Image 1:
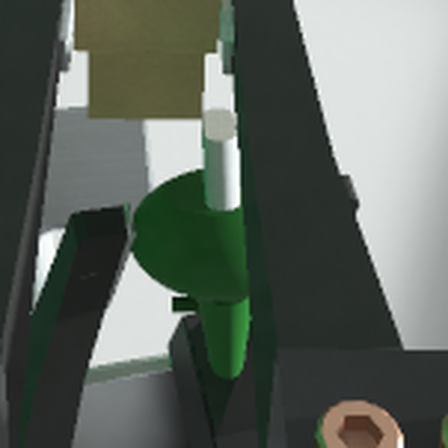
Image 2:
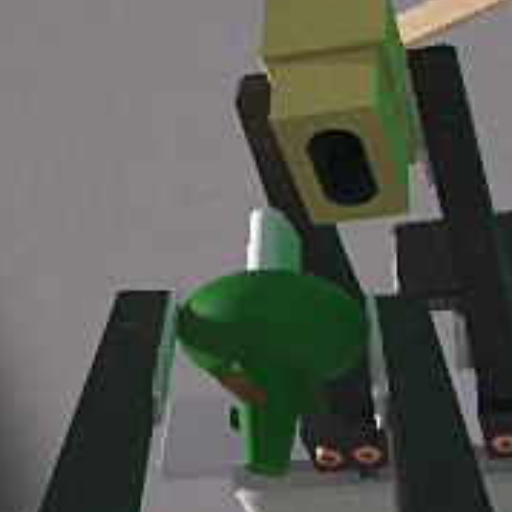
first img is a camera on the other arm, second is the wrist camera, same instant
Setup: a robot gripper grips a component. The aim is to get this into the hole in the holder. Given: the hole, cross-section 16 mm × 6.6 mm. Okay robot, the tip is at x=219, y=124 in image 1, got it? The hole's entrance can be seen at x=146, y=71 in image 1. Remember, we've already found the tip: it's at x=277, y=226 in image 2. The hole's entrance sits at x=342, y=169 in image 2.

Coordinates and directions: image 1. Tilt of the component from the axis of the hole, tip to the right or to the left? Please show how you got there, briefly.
Tip at x=219, y=124
30 mm back along its center line: x=225, y=324
If it were straight, that would be at x=210, y=295
The difference has a component of 13.9 px to the right
At about 6.81 px/mm, that's 13.9 / 6.81 = 2.0 mm
Its back end leans asin(2.0 / 30) = 4° that way, so its tip points to the left
=> Left

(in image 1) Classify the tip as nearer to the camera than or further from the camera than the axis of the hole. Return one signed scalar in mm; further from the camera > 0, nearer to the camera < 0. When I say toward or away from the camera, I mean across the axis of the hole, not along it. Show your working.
Tip at x=219, y=124, hole at x=146, y=71
Gap along the axis ≈ 6.5 mm
Pushed straight in, it lands at x=221, y=83
Its miss has a component of 9.9 px nearer to the camera
Scale that way ≈ 3.75 px/mm
Offset = 9.9 / 3.75 = 2.6 mm
=> -2.6

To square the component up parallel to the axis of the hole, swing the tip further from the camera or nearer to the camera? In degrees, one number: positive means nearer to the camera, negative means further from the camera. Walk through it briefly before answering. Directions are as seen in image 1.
Tip at x=219, y=124
30 mm back along its center line: x=225, y=324
If it were straight, that would be at x=210, y=295
The difference has a component of 34.2 px nearer to the camera
At about 4.83 px/mm, that's 34.2 / 4.83 = 7.1 mm
Its back end leans asin(7.1 / 30) = 14° that way, so its tip points further from the camera
=> 14

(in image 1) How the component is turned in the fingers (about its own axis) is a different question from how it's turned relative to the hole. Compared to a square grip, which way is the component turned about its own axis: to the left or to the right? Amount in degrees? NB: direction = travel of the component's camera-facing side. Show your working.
Across its tip, its midline runs from x=203, y=124 to x=234, y=123
Square in the fingers, that would run from x=204, y=126 to x=233, y=121
So it's rolled about 17° to the left
=> Left, 17 deg

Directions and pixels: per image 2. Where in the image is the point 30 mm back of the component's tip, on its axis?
x=268, y=431

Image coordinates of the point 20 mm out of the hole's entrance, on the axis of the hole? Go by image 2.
x=340, y=284

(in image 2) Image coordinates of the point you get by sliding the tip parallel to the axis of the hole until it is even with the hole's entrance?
x=279, y=191

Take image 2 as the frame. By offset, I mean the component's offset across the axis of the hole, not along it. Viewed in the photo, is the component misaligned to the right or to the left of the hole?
Left

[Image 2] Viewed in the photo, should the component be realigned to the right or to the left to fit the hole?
Right
